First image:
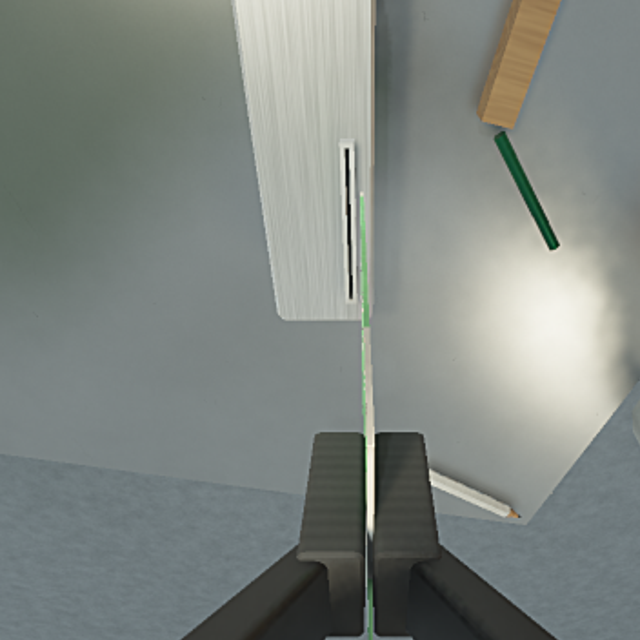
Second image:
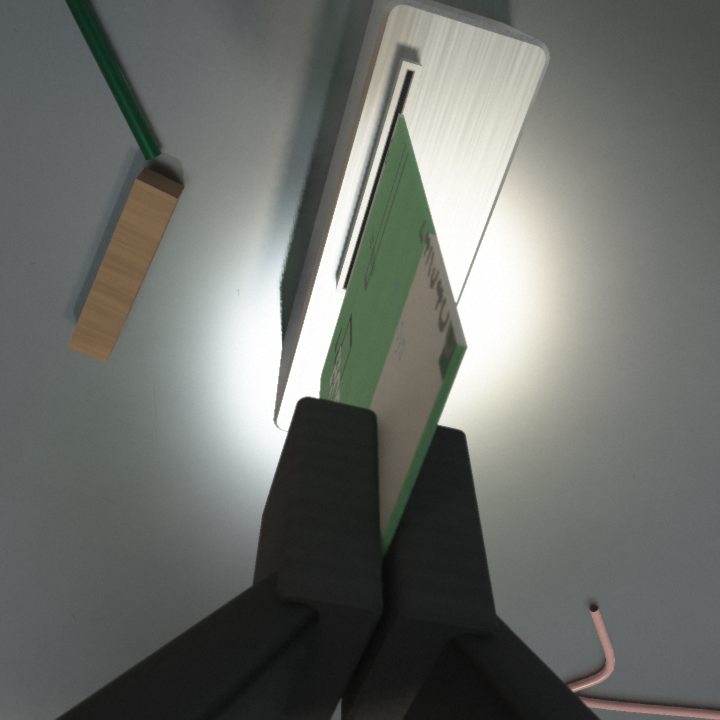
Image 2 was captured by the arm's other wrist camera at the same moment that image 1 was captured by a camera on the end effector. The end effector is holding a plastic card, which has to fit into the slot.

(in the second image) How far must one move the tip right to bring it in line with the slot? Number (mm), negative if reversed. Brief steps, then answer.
Tip at (358, 255), slot at (376, 187)
Gap along the axis ≈ 44.2 mm
Pushed straight in, it lands at (352, 189)
Its miss has a component of 23.7 px left
Scale that way ≈ 4.19 px/mm
Offset = 23.7 / 4.19 = 5.7 mm
Answer: +5.7
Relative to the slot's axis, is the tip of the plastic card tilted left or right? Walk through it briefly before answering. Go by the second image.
Tip at (358, 255)
50 mm back along its center line: (360, 393)
If it were straight, that would be at (370, 391)
The difference has a component of 10.1 px left
At about 7.58 px/mm, that's 10.1 / 7.58 = 1.3 mm
Its back end leans asin(1.3 / 50) = 1° that way, so its tip points right
Answer: right
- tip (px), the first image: (362, 289)
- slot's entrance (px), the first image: (349, 232)
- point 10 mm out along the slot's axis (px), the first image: (348, 244)
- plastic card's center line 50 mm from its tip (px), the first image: (366, 408)
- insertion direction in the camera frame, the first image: [0.00, -0.67, 0.74]
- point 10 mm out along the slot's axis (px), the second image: (378, 199)
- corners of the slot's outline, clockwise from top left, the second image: (406, 74), (412, 76), (349, 286), (344, 285)
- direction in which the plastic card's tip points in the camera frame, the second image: [-0.01, -0.48, 0.88]
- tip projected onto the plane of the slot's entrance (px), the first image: (364, 226)
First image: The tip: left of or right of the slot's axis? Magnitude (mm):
right, 5.2 mm
